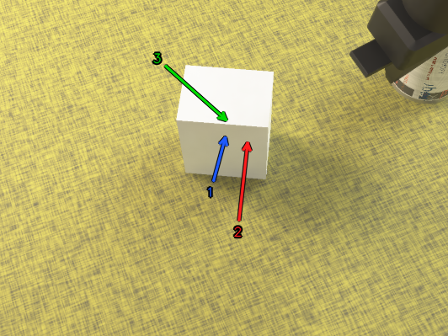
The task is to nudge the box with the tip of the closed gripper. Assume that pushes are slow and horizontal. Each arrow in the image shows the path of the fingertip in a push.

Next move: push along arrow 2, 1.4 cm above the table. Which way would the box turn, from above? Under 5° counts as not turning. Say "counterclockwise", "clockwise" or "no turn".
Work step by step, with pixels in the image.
The push goes from [239, 220] to [247, 143].
In the image, it goes mostly up.
The center of mass is at [227, 124]. Projected to the push's height, it's at [228, 142].
The push's line passes right of the center of mass.
Pushing up, right of the center of mass, turns it counterclockwise.
Answer: counterclockwise
